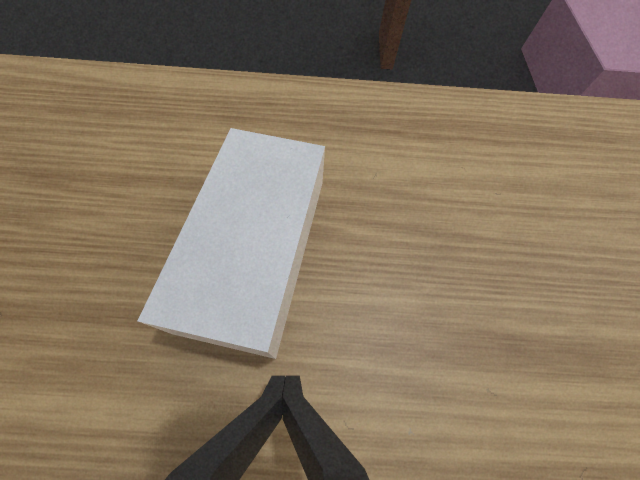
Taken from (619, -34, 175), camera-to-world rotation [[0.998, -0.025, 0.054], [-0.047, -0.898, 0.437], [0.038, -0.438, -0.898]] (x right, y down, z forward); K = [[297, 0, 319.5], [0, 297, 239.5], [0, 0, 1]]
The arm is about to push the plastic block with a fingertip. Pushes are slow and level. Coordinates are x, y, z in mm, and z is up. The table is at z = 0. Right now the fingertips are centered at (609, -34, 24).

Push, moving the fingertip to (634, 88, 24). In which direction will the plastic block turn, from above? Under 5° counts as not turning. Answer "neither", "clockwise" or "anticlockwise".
neither
